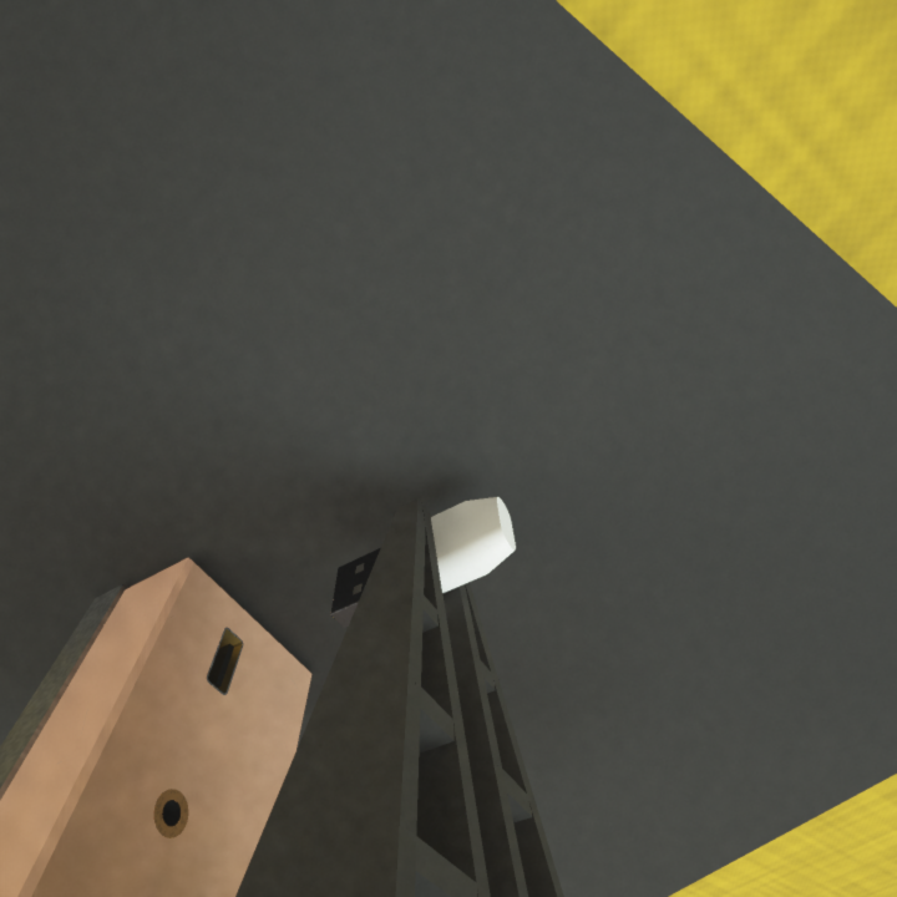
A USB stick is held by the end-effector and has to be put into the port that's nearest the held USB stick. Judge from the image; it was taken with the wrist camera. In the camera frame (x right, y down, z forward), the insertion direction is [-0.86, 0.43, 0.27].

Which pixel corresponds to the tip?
(340, 597)
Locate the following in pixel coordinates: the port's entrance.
(225, 660)
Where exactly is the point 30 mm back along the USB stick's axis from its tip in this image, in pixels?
(479, 534)
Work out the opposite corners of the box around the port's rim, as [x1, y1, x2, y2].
[206, 627, 242, 694]
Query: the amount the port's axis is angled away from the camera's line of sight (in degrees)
50°
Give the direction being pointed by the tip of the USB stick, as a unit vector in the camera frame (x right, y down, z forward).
[-0.86, 0.43, 0.27]
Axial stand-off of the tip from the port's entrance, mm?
29 mm
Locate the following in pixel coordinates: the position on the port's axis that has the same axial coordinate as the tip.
(344, 607)
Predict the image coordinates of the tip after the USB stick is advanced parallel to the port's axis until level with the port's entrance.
(222, 650)
